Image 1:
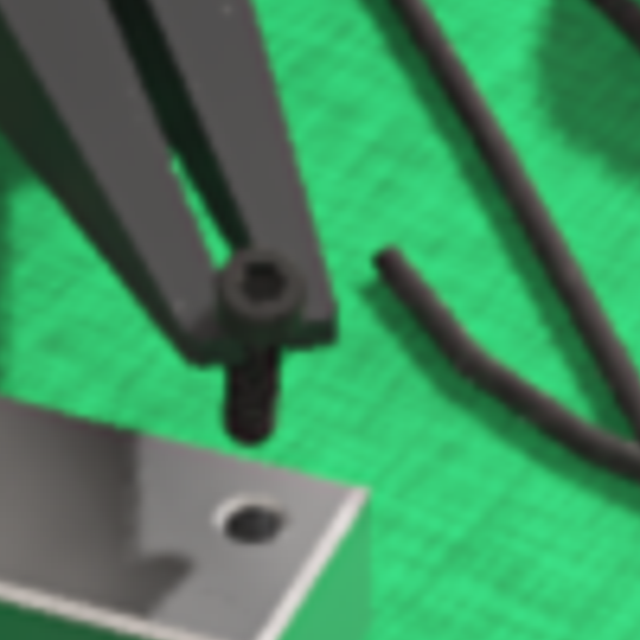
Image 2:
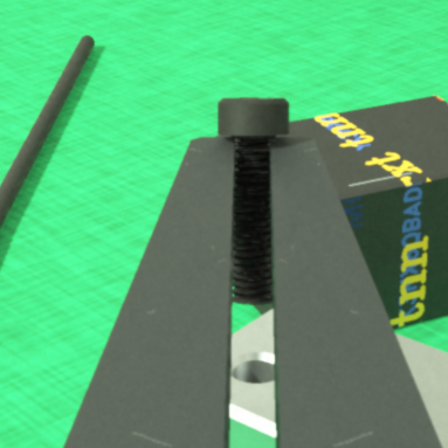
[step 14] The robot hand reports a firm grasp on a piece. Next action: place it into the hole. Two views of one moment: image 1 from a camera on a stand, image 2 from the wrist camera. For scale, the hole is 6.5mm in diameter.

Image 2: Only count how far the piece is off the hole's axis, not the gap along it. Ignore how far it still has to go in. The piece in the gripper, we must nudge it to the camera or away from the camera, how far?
Away from the camera, 1.9 mm.

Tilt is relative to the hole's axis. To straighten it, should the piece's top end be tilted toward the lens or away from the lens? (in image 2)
Toward the lens, 19 degrees.
